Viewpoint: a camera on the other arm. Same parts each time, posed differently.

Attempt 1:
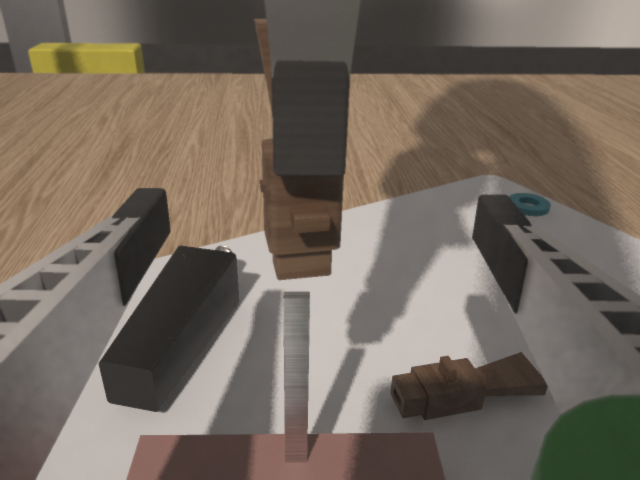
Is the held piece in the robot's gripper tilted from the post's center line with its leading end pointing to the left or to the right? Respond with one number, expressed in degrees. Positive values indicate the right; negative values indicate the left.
0
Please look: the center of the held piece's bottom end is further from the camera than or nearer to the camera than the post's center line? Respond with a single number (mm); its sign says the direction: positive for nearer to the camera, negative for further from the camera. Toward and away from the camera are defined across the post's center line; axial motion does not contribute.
-2
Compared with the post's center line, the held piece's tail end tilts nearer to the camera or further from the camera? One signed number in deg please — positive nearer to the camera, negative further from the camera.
0
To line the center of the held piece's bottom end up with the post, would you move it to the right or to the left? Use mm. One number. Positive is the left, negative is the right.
1
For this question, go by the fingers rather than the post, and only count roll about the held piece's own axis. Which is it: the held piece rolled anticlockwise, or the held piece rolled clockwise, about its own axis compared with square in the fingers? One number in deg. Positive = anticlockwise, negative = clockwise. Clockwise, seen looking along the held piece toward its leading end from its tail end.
10
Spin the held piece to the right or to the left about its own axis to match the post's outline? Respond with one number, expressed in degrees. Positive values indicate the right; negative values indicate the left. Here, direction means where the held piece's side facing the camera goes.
-10
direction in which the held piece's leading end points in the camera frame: [-0.02, 0.87, 0.49]

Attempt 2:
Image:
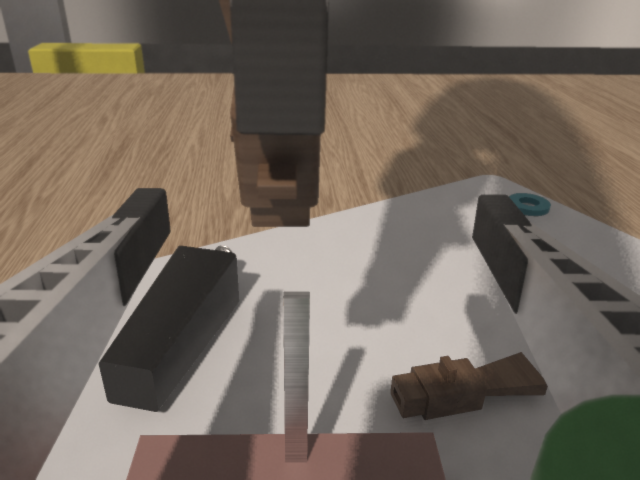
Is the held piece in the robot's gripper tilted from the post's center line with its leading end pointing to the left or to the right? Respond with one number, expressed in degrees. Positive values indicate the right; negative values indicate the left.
1
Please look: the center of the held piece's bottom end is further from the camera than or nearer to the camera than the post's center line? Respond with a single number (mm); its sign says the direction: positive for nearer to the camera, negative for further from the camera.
-2
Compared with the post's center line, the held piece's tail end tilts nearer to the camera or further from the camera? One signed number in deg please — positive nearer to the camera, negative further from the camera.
19
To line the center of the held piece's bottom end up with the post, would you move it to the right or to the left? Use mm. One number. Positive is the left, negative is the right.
-4
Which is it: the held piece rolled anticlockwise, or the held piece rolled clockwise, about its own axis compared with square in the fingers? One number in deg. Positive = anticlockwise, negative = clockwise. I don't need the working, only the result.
0
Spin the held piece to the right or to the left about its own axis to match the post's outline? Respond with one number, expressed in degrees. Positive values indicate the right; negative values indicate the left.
0
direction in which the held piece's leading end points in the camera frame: [-0.03, 0.66, 0.76]

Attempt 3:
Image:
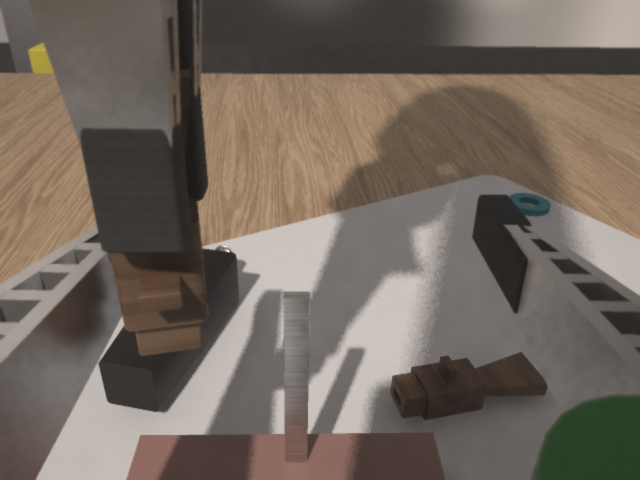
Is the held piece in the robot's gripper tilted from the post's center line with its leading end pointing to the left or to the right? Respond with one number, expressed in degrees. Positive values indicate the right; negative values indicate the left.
0
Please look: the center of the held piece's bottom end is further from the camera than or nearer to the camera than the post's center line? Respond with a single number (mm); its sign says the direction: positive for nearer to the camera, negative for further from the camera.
13
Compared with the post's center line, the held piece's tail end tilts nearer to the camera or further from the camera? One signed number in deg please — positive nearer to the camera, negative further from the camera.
0
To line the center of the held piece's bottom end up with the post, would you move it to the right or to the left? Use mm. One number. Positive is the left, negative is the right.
-29
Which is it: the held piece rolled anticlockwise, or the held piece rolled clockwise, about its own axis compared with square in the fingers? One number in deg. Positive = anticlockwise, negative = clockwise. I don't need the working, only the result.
12
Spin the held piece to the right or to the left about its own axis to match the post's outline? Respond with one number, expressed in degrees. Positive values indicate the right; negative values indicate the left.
-12
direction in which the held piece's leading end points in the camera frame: [-0.02, 0.87, 0.49]
